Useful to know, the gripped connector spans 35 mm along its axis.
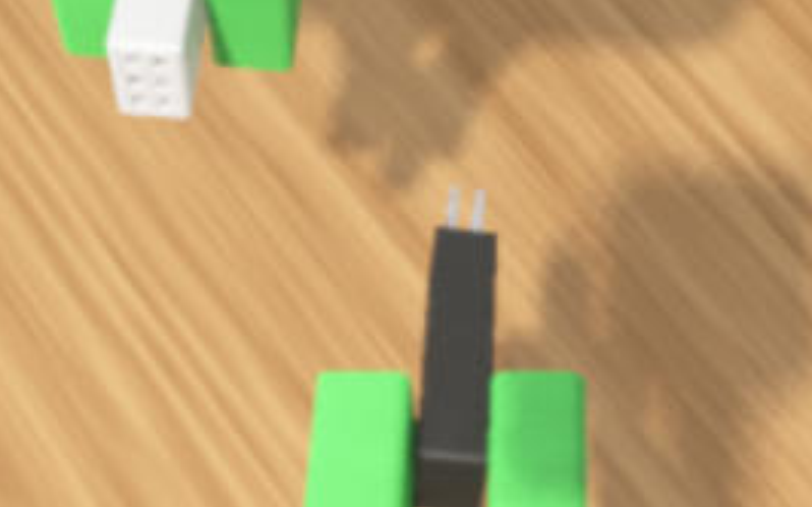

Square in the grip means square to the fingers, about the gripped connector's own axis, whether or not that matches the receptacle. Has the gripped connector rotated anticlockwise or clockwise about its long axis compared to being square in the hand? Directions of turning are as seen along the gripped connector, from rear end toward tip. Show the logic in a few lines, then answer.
Across its tip, its midline runs from (448, 207) to (480, 211)
Square in the fingers, that would run from (448, 209) to (480, 209)
So it's rolled about 9° clockwise
Answer: Clockwise
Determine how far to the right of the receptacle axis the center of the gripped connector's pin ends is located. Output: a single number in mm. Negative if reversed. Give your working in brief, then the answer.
Tip at (464, 209), receptacle at (149, 83)
Gap along the axis ≈ 0.5 mm
Pushed straight in, it lands at (464, 205)
Its miss has a component of 325.9 px to the right
Scale that way ≈ 10.48 px/mm
Offset = 325.9 / 10.48 = 31.1 mm
Answer: 31.1
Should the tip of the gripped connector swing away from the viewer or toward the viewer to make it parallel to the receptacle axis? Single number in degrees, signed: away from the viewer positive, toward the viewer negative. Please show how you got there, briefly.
Tip at (464, 209)
30 mm back along its center line: (452, 441)
If it were straight, that would be at (453, 464)
The difference has a component of 20.4 px toward the viewer
At about 5.86 px/mm, that's 20.4 / 5.86 = 3.5 mm
Its rear end leans asin(3.5 / 30) = 7° that way, so its tip points away from the viewer
Answer: -7
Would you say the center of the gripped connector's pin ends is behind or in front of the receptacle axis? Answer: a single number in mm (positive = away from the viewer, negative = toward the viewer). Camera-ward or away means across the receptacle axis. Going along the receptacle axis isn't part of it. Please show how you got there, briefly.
Tip at (464, 209), receptacle at (149, 83)
Gap along the axis ≈ 0.5 mm
Pushed straight in, it lands at (464, 205)
Its miss has a component of 75.9 px away from the viewer
Scale that way ≈ 6.99 px/mm
Offset = 75.9 / 6.99 = 10.9 mm
Answer: 10.9
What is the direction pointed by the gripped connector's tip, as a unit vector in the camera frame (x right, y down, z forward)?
[0.00, -0.78, 0.63]
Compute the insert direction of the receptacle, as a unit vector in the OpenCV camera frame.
[0.00, -0.85, 0.53]
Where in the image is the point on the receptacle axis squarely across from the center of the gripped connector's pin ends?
(148, 87)
